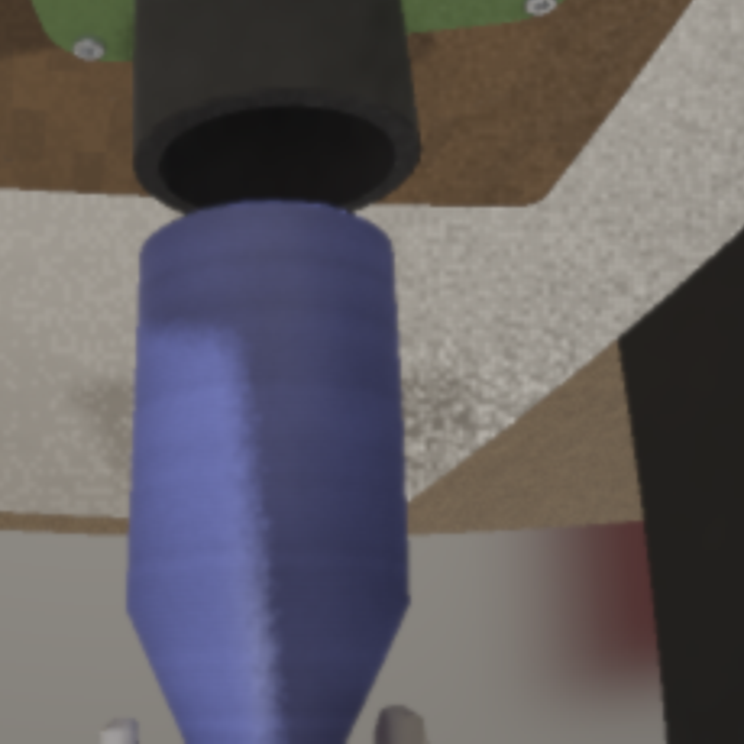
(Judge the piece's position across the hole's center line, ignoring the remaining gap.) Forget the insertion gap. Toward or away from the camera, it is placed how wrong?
Too much toward the camera

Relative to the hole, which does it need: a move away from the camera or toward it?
away

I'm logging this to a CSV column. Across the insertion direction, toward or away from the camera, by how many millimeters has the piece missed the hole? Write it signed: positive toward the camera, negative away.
4.5

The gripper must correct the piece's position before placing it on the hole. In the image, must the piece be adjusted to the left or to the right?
To the right

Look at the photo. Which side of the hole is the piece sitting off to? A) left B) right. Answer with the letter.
A

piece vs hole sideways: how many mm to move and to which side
1.7 mm, right
